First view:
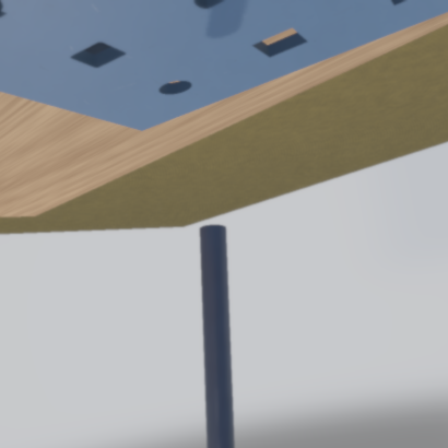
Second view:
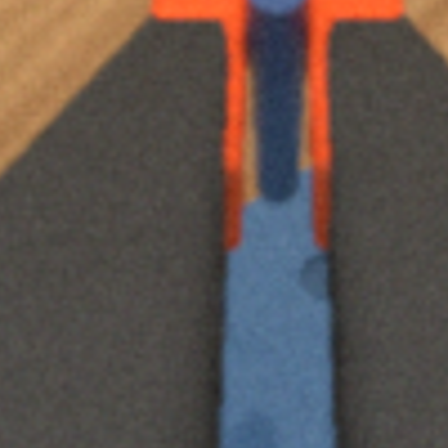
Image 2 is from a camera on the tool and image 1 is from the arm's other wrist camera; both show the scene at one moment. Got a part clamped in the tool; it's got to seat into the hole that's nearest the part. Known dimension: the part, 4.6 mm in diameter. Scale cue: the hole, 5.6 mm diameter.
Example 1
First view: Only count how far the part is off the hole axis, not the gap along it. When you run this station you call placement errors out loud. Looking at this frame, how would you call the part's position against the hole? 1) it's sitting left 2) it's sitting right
2
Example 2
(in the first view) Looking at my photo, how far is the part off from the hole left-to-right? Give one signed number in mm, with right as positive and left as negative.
+2.0 mm
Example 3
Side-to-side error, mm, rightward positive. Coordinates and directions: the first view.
2.0 mm
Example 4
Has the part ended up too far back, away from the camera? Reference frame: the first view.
Yes
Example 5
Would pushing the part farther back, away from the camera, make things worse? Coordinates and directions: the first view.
Yes
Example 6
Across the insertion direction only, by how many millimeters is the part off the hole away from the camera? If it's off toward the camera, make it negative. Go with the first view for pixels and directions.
+1.9 mm
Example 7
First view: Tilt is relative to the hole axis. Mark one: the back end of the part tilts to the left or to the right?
left
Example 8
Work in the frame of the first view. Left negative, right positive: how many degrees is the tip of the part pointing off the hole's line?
8.0°
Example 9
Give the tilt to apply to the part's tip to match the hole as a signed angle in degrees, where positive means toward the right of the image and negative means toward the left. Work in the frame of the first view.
-8.0°
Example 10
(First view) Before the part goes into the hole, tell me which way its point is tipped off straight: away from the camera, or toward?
Away
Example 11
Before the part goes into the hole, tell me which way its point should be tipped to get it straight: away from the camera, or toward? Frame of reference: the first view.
Toward
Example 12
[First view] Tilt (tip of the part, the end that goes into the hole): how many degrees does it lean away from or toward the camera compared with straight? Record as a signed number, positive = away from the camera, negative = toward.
8.3°
